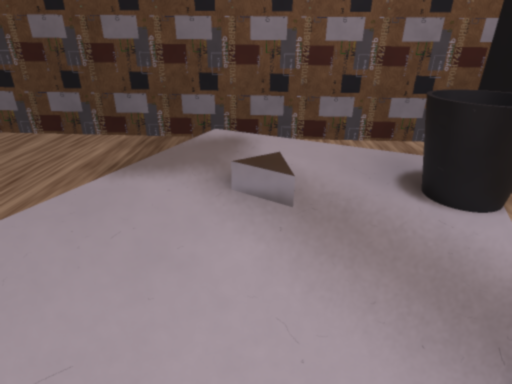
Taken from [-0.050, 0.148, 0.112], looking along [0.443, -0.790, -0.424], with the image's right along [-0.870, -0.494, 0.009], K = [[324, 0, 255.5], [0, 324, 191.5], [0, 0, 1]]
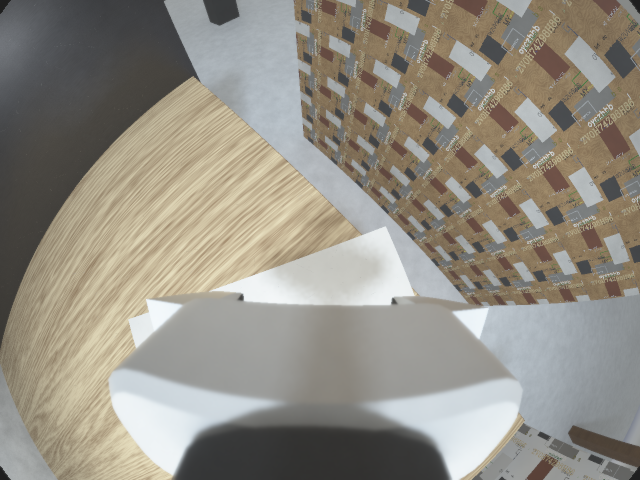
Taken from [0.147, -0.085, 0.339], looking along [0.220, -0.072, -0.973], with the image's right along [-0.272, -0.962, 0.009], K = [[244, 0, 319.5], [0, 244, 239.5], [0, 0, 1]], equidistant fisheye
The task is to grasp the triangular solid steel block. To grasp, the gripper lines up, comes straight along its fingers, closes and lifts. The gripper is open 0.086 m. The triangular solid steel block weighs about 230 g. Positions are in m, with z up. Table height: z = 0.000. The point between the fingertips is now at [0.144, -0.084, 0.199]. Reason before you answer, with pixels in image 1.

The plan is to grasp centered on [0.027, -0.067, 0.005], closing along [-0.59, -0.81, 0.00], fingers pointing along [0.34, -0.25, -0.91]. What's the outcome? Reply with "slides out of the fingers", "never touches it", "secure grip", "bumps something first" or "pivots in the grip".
Open fingertips: [254, 204] and [350, 185]
Their height above the table: 0.005 m
Way in: clear.
The fingers overlap it by 0.021 m from their tips.
Width at the pads: 0.003 m
Once gripped, the pads press on it about 25° from head-on.
Weight: about 230 g
Center of mass: [267, 176]
That's more twist than the pads can resist.
Answer: pivots in the grip
